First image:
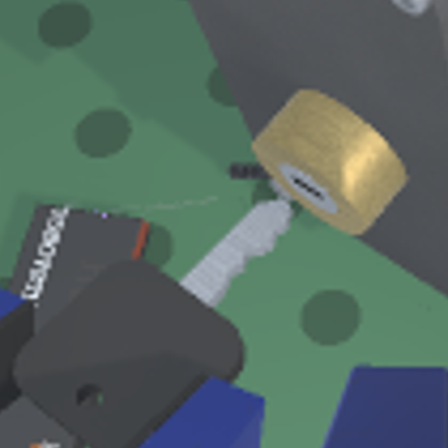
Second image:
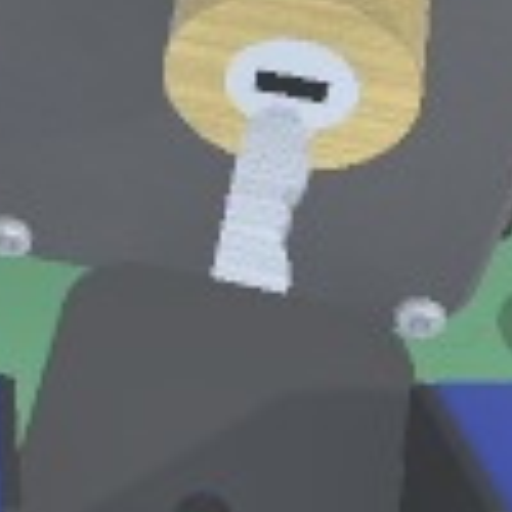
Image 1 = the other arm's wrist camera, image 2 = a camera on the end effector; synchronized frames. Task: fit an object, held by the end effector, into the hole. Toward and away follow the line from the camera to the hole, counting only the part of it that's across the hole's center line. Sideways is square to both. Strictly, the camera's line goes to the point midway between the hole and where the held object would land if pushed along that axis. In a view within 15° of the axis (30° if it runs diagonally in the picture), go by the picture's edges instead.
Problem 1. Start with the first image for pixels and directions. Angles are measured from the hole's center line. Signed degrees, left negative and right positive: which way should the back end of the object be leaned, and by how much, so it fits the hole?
+4°

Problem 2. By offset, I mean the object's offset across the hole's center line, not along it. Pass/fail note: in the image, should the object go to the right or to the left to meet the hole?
To the right

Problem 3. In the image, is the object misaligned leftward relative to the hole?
Yes

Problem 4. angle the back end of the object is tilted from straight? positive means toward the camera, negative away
+5°
